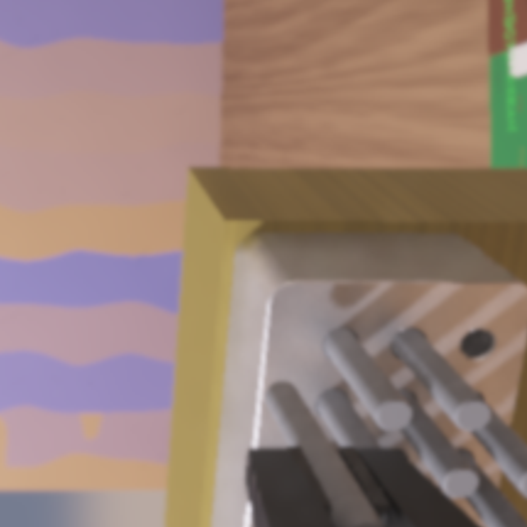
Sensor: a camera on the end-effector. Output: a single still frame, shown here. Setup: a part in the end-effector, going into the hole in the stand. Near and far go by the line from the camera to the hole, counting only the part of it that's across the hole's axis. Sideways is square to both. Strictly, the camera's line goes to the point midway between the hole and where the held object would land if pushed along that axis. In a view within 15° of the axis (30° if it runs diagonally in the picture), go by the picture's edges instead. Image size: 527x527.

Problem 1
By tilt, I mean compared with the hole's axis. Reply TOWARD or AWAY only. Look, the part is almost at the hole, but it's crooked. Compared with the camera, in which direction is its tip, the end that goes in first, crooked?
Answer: AWAY
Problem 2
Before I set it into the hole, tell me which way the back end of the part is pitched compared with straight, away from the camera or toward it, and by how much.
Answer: Toward the camera by 2.1°
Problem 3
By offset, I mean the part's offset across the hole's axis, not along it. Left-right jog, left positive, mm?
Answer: -32.2 mm
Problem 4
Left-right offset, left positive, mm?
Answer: 32.2 mm
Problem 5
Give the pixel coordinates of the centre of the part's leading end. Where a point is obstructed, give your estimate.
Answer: [280, 395]
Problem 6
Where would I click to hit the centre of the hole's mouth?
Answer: [477, 344]
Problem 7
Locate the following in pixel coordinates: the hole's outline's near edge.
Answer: [469, 333]
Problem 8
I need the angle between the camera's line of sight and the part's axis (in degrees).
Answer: 31.5
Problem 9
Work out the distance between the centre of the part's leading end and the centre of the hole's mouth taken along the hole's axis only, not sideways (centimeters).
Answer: 1.17
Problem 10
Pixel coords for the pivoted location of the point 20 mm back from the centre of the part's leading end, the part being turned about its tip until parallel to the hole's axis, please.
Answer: [318, 461]
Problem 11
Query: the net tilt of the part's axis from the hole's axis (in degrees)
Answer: 2.3
